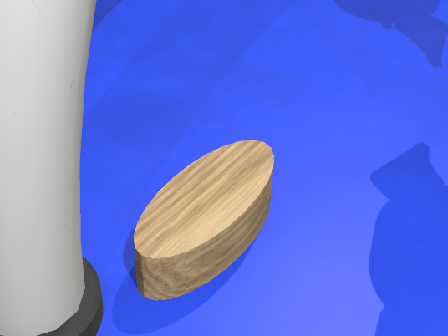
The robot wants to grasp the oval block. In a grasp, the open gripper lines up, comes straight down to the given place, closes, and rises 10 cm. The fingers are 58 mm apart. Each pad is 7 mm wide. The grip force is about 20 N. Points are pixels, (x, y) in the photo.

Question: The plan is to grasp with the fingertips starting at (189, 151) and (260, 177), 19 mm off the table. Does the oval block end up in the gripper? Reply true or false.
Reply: false
